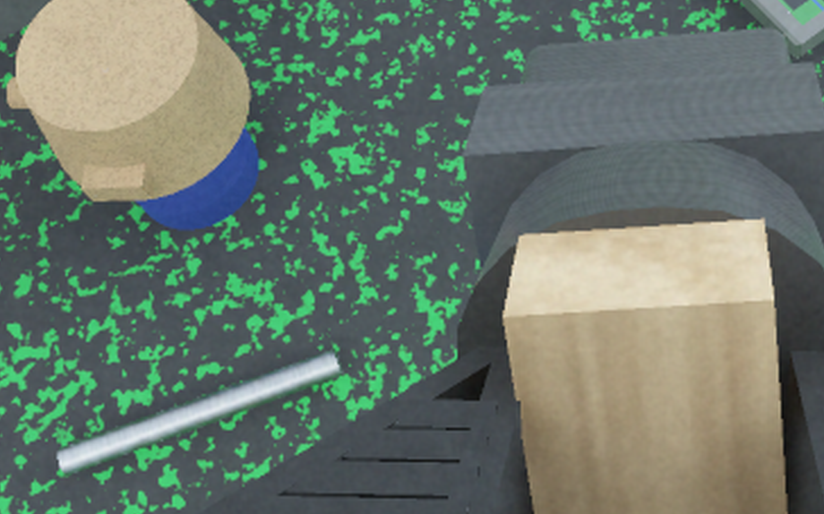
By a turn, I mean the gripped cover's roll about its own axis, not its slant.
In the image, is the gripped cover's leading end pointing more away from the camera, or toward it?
Away
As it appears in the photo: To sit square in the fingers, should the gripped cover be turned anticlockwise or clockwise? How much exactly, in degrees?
5 degrees clockwise
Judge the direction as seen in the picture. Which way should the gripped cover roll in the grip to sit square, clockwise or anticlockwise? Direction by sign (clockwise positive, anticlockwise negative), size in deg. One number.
5
